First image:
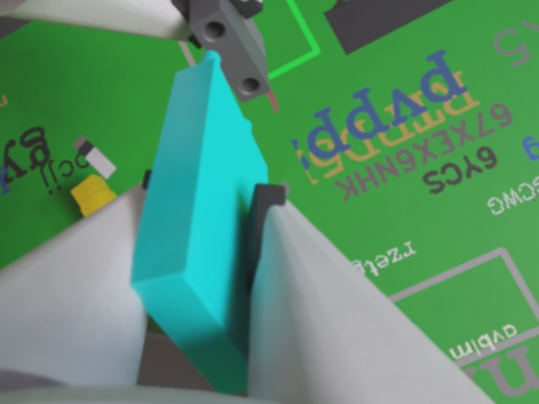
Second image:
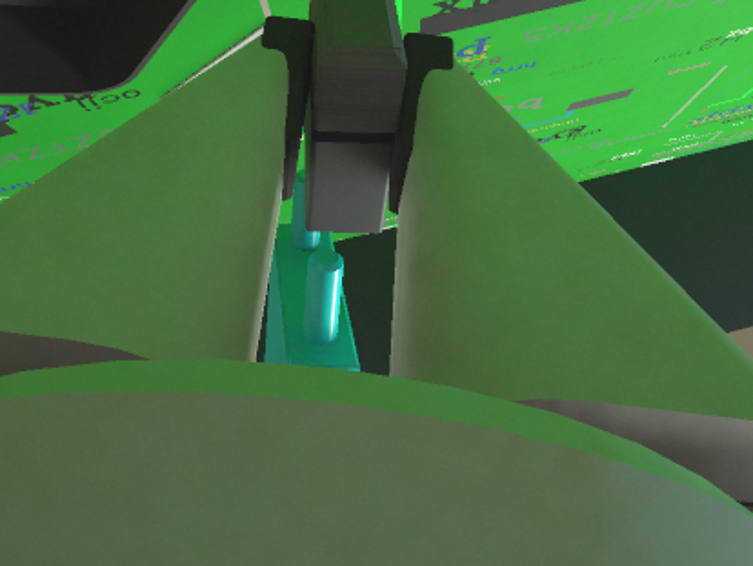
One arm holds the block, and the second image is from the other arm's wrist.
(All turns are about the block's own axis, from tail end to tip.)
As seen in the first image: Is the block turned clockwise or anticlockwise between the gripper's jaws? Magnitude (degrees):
30° anticlockwise
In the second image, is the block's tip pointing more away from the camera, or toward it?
Toward
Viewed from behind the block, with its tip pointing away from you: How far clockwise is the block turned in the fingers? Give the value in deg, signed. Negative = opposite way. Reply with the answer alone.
-30
